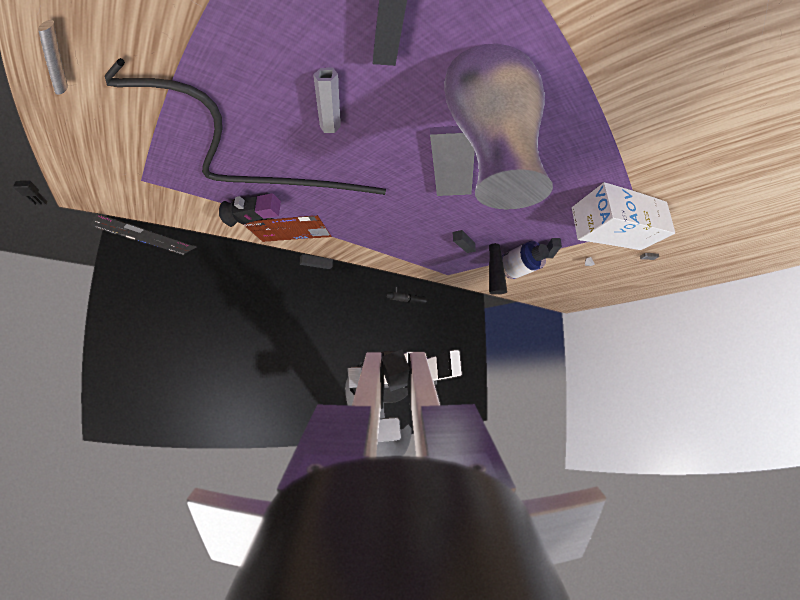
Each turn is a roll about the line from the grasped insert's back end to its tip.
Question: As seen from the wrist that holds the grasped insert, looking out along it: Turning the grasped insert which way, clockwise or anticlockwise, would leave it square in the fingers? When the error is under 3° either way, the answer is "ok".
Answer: clockwise

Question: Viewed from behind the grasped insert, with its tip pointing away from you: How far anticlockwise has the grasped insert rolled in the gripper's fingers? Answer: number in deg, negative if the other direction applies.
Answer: 20.3

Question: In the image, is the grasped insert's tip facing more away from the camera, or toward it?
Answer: away
